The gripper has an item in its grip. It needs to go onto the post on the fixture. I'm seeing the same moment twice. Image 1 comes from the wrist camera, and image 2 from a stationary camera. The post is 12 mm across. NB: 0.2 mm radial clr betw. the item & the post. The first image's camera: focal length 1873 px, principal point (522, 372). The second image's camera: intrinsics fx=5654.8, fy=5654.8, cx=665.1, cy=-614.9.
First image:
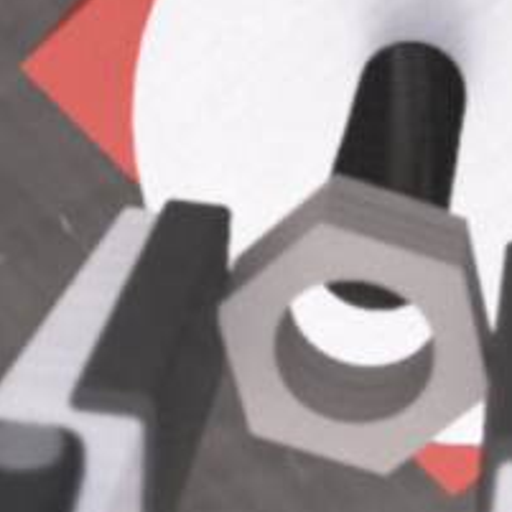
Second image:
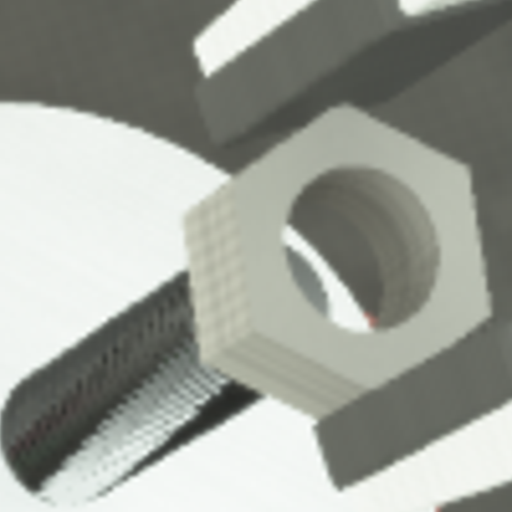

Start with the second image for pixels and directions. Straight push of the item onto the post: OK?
Yes. It's lined up and straight, so push it straight on.
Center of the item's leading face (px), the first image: (366, 296)
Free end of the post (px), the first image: (375, 253)
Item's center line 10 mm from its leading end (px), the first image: (354, 352)
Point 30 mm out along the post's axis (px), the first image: (336, 423)
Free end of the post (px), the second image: (263, 309)
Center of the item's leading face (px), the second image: (307, 281)
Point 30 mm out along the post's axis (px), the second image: (425, 205)
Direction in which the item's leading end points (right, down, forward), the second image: [-0.45, 0.37, 0.81]
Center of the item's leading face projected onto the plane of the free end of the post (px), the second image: (262, 310)
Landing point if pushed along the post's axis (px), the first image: (376, 254)
